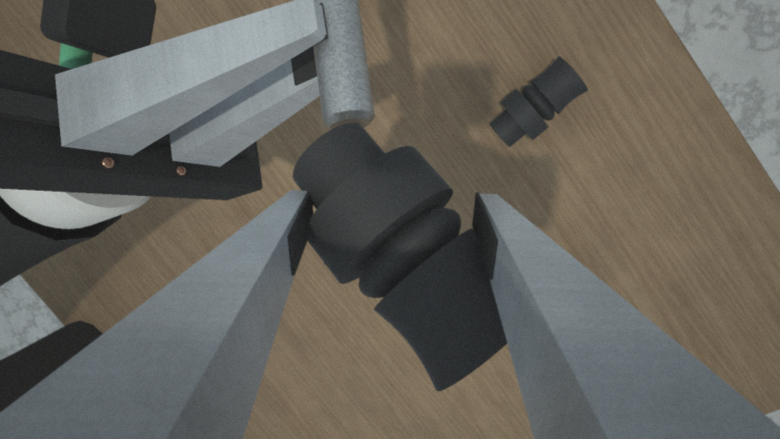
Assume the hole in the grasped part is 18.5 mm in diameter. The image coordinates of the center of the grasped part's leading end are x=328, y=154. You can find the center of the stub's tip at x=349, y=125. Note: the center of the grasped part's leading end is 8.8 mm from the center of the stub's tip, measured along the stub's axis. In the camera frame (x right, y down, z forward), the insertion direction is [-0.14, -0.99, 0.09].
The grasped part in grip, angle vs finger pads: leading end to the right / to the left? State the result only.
left
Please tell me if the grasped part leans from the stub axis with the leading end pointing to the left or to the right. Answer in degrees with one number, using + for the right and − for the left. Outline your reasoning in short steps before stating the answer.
Leading end at x=328, y=154
50 mm back along its center line: x=427, y=274
If it were straight, that would be at x=348, y=308
The difference has a component of 80.7 px to the right
At about 3.24 px/mm, that's 80.7 / 3.24 = 24.9 mm
Its tail end leans asin(24.9 / 50) = 30° that way, so its leading end points to the left
Answer: -30
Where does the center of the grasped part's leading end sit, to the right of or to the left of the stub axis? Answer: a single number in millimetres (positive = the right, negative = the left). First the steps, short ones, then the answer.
Leading end at x=328, y=154, stub at x=349, y=125
Gap along the axis ≈ 8.8 mm
Pushed straight on, it lands at x=325, y=128
Its miss has a component of 24.7 px to the left
Scale that way ≈ 3.06 px/mm
Offset = 24.7 / 3.06 = 8.1 mm
Answer: -8.1
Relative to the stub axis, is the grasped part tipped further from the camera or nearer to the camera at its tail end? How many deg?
12° nearer
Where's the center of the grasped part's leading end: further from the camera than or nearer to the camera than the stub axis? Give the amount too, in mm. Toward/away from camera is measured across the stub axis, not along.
0.0 mm
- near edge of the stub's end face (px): x=349, y=118
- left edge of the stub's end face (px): x=330, y=127
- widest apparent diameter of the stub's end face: 40 px
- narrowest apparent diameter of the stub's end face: 12 px
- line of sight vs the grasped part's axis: 66°
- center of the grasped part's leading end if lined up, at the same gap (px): x=353, y=151
